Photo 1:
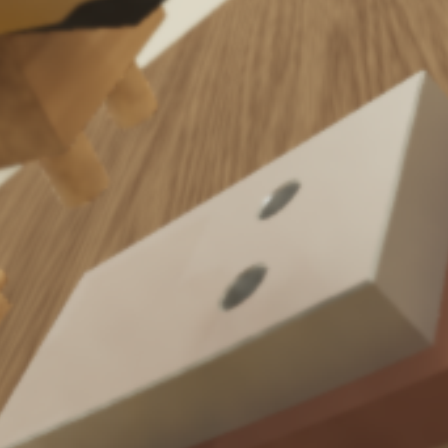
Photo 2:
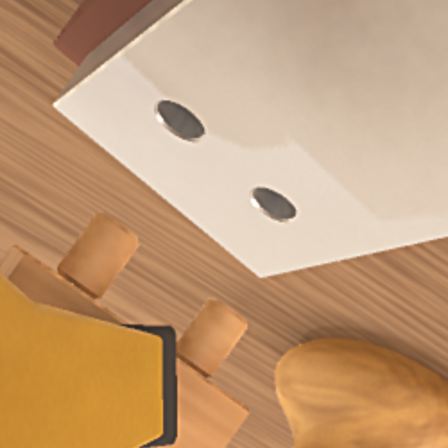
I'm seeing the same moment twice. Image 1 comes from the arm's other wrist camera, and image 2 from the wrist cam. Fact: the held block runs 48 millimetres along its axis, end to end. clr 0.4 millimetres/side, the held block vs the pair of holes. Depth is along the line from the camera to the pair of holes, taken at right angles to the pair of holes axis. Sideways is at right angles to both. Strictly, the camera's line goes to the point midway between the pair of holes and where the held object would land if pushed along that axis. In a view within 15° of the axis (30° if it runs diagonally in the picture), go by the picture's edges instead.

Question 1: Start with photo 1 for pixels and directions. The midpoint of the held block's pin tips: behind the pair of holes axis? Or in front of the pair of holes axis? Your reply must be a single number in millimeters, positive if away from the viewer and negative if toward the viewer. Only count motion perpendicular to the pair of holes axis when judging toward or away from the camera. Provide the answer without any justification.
3
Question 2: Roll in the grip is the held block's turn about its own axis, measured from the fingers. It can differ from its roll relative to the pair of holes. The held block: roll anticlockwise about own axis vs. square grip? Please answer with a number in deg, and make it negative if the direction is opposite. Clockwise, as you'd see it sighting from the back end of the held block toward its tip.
15
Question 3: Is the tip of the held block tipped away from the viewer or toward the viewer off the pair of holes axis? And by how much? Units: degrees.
Away, 11°
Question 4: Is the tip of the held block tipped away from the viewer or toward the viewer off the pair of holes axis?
Away
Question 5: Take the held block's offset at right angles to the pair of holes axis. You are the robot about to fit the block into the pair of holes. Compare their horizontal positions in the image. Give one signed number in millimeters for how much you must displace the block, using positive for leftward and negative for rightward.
-6 mm
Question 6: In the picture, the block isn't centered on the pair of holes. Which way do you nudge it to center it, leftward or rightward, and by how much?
Rightward, 6 mm
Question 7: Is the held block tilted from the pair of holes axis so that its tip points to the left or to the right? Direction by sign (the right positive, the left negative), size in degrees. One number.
-14
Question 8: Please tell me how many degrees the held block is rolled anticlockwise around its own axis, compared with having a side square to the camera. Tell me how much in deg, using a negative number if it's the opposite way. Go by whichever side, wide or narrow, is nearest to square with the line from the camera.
-34
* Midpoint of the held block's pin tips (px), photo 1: (114, 154)
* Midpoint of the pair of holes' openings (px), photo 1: (261, 240)
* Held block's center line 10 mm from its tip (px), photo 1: (76, 84)
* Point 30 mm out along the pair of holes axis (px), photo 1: (94, 60)
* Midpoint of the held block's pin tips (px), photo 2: (177, 268)
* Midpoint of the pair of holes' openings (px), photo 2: (228, 164)
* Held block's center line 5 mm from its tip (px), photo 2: (154, 301)
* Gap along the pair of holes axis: 20 mm
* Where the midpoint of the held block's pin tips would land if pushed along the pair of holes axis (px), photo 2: (248, 148)
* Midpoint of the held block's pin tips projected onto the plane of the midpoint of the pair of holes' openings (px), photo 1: (221, 266)
